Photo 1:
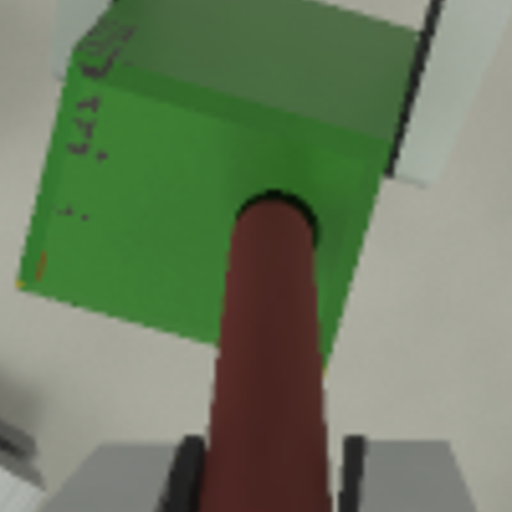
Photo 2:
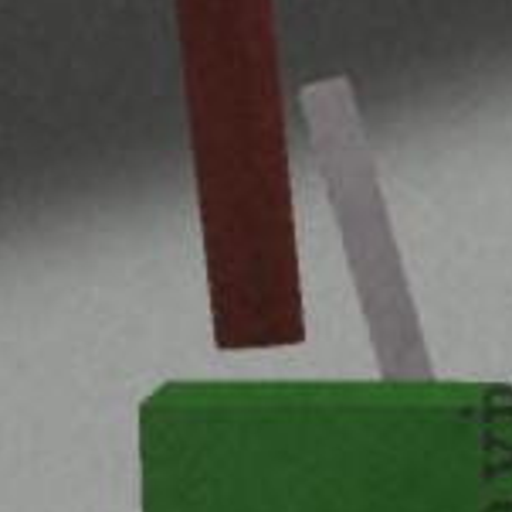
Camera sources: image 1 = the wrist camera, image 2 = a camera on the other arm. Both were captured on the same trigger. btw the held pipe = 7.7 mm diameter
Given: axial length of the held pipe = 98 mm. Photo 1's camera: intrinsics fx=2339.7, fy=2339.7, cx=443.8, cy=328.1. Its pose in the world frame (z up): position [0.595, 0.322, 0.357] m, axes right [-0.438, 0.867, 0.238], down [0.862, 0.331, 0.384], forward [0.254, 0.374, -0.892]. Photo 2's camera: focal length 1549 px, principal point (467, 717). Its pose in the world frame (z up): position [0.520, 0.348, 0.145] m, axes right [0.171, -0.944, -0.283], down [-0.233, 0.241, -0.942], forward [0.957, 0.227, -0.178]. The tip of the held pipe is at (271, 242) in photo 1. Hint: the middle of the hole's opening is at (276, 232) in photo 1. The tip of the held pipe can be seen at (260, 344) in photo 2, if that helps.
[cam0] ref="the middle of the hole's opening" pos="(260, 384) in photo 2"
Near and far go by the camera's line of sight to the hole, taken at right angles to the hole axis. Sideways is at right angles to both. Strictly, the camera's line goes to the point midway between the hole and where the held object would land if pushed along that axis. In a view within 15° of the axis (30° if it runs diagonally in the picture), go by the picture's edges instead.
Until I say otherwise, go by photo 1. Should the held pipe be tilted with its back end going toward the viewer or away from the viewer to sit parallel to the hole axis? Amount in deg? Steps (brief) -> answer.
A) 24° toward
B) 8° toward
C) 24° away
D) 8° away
Tip at (271, 242)
50 mm back along its center line: (269, 367)
If it were straight, that would be at (196, 441)
The difference has a component of 91.3 px toward the viewer
At about 12.76 px/mm, that's 91.3 / 12.76 = 7.2 mm
Its back end leans asin(7.2 / 50) = 8° that way, so its tip points away from the viewer
Answer: D
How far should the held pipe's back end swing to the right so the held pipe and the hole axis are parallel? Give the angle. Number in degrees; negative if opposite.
-3
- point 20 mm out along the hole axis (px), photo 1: (251, 298)
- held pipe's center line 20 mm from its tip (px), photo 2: (233, 91)
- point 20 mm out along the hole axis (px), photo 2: (255, 137)
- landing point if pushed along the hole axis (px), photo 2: (261, 384)
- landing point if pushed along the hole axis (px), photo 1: (275, 232)
